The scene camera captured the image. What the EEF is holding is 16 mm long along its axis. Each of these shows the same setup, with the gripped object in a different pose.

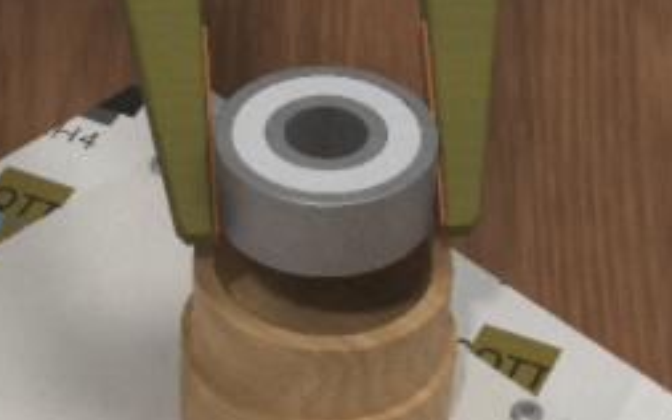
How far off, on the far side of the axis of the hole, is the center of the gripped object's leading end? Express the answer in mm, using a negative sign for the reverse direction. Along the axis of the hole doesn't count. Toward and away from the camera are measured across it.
+4.2
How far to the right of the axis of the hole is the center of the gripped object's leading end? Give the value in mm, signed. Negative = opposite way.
-0.6
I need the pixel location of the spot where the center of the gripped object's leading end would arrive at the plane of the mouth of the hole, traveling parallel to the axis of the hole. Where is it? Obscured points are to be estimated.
(321, 244)
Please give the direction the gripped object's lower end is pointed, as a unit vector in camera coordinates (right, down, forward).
[0.00, 0.77, 0.64]

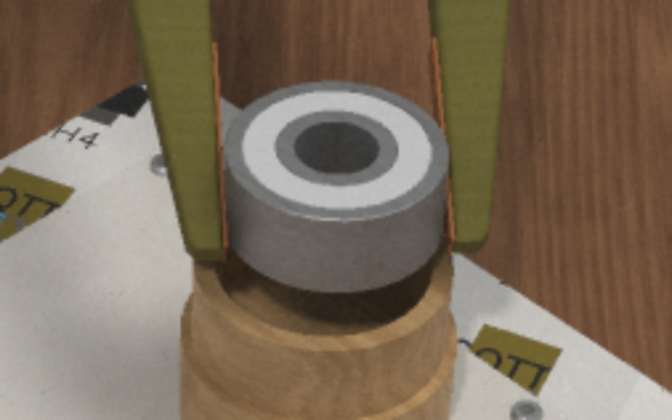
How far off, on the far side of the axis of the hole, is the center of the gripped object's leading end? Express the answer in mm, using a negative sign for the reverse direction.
+2.3
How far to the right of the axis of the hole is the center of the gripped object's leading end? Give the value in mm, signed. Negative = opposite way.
+1.2
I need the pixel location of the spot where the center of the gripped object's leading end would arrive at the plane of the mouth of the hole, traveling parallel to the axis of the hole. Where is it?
(330, 252)
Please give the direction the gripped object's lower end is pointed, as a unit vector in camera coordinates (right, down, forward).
[-0.01, 0.77, 0.64]

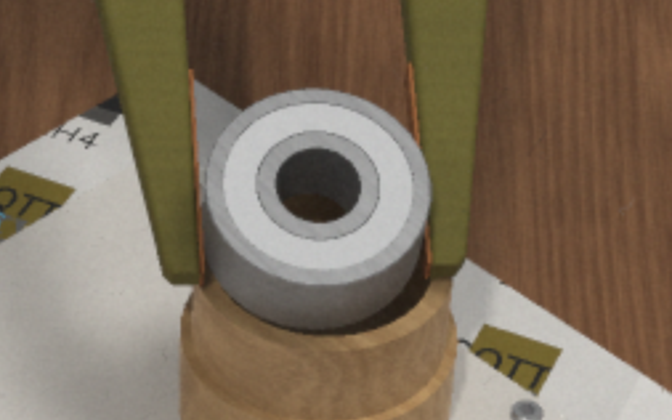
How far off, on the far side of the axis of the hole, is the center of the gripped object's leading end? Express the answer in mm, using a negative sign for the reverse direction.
-0.4
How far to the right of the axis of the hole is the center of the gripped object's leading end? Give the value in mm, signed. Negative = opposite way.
-2.5
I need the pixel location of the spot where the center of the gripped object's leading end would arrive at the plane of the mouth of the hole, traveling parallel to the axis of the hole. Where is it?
(309, 261)
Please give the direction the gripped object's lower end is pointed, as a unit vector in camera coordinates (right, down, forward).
[-0.05, 0.48, 0.88]

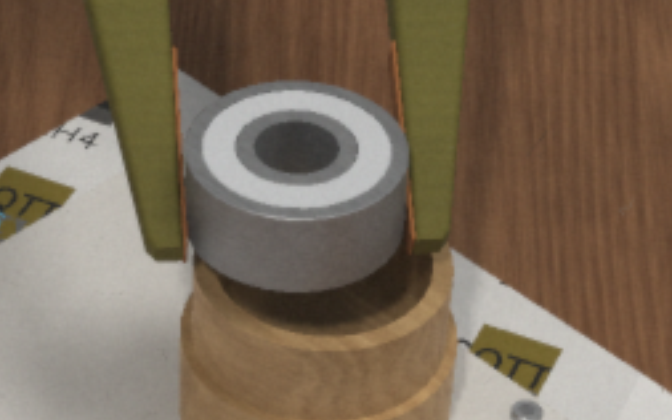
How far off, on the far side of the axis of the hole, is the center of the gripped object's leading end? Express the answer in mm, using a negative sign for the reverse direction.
+1.3
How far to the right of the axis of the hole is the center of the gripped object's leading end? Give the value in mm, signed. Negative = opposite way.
-5.5
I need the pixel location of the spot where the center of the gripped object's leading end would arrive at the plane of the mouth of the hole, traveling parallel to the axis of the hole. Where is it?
(291, 253)
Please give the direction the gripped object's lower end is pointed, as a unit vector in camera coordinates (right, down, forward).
[-0.02, 0.77, 0.64]
